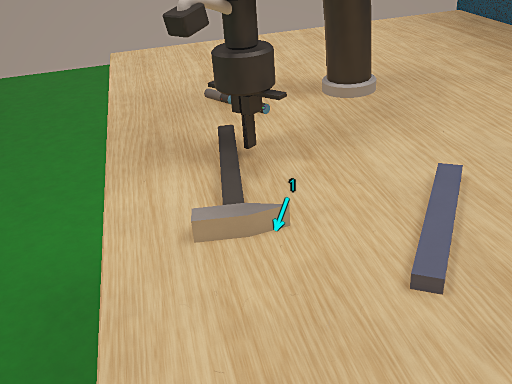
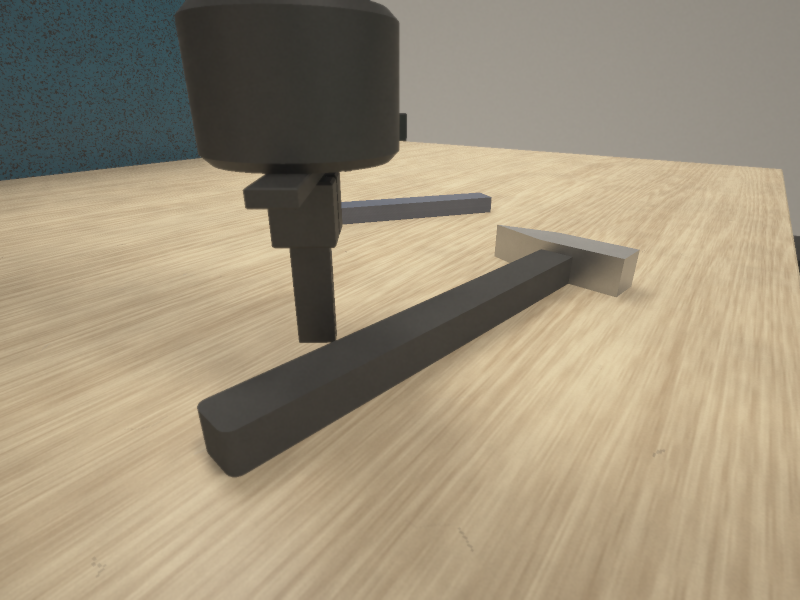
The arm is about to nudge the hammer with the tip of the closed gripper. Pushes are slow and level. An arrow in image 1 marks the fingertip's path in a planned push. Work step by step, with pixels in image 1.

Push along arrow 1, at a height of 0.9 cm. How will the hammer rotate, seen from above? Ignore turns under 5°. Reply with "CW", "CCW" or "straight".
Center of mass: [231, 212]
Path: [287, 198] to [276, 229]
Looking along the push, its line passes 5.1 cm left of the center of mass.
Pushing on the left turns it clockwise.
Answer: CW
